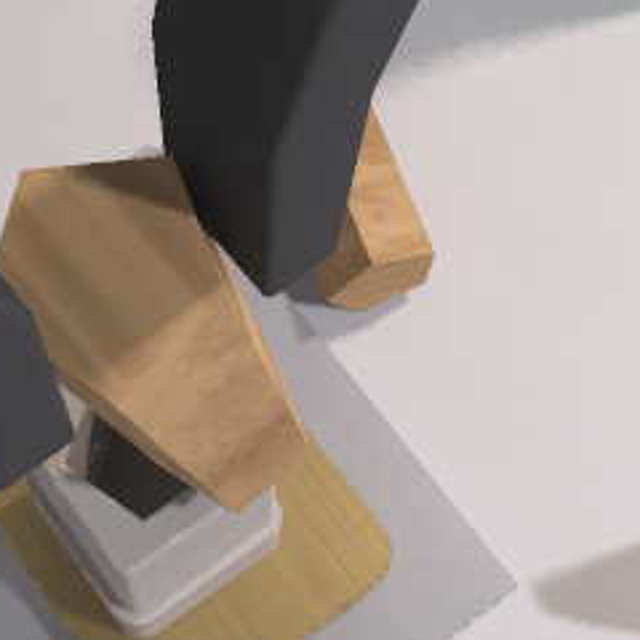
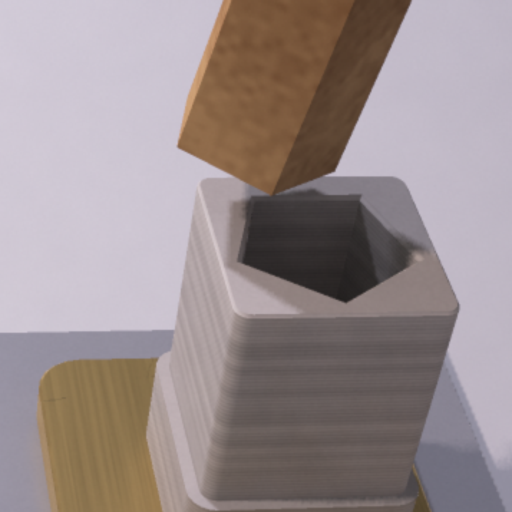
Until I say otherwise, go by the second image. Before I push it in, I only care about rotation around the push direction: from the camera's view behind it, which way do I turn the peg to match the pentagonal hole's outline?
Clockwise
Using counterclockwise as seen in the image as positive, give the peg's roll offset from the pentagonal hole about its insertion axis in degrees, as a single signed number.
2.0
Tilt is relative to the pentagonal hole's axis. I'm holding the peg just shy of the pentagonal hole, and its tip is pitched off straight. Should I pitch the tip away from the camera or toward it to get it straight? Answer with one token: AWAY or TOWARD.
AWAY
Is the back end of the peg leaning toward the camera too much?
No
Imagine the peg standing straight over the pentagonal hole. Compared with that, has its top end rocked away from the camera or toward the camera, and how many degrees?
Away from the camera, 3.9 degrees.
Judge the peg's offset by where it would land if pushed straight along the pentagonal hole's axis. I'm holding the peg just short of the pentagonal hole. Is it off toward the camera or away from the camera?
It's off away from the camera.
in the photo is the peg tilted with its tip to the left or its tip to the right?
left
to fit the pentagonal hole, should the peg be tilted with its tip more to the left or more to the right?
right
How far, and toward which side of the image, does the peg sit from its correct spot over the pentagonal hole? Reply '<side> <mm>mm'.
left 12.9mm
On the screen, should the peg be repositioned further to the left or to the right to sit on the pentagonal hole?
It should be repositioned further to the right.
